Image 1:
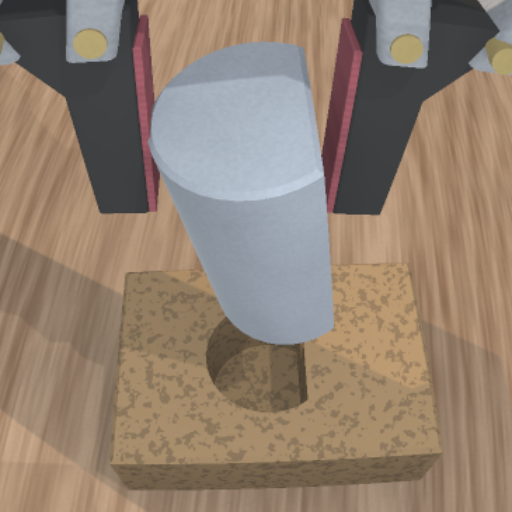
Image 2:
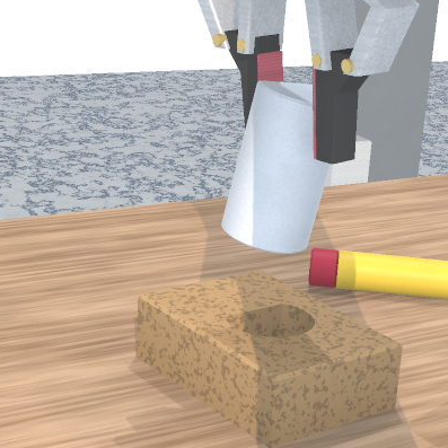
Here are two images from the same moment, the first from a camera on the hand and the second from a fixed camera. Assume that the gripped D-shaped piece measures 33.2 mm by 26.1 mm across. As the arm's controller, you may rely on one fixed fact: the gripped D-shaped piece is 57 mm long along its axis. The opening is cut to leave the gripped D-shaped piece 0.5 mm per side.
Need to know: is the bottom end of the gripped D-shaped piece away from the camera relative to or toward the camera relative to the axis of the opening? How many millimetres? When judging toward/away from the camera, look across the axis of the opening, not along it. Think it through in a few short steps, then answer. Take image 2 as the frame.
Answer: Image 2: bottom at x=264, y=235, opening at x=270, y=318
Image 1: bottom at x=287, y=278, opening at x=268, y=354
Let g be the gap along the axis, d the offset away from image 2's camera, and s the offset to the right in image 2
s ≈ -4.7 mm
In image 2 it looks 30.8 mm out along the axis: 0.92 g + 0.39 d = 30.8
In image 1 it looks 4.3 mm across the axis (right is positive): 0.81 d - 0.59 s = 4.3
Solving: g = 32.7 mm, d = 1.9 mm
=> away, 1.9 mm
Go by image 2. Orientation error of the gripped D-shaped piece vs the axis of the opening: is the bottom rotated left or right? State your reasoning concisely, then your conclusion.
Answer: Bottom at x=264, y=235
50 mm back along its center line: x=298, y=109
If it were straight, that would be at x=273, y=104
The difference has a component of 24.4 px right
At about 2.79 px/mm, that's 24.4 / 2.79 = 8.7 mm
Its rear end leans asin(8.7 / 50) = 10° that way, so its bottom points left
=> left
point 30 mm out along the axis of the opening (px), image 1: x=268, y=294
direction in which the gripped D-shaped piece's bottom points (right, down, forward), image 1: [0.20, 0.39, 0.90]
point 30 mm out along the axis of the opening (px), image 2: x=276, y=245
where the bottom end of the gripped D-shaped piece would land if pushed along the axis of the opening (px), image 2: x=258, y=316
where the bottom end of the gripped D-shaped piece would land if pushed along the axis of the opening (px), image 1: x=283, y=346
